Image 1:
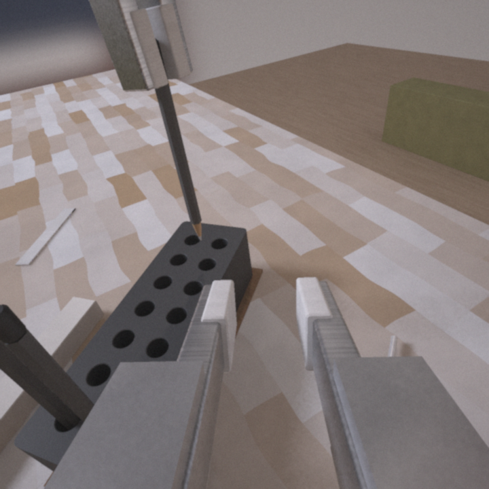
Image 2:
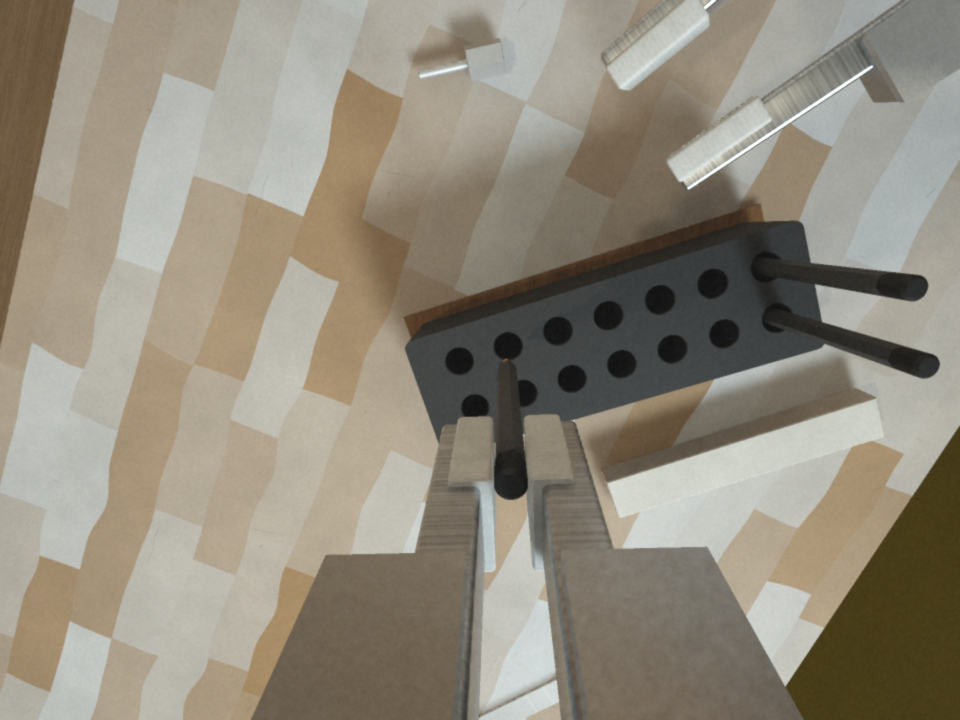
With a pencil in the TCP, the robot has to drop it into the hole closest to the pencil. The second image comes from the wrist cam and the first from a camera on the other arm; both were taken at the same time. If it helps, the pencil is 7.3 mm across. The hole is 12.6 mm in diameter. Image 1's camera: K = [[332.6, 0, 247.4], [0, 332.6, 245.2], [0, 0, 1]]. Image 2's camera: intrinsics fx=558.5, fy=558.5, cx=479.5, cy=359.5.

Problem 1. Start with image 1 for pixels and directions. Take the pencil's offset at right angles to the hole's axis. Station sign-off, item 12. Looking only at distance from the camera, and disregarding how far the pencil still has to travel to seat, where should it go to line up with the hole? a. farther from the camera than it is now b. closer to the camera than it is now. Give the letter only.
b
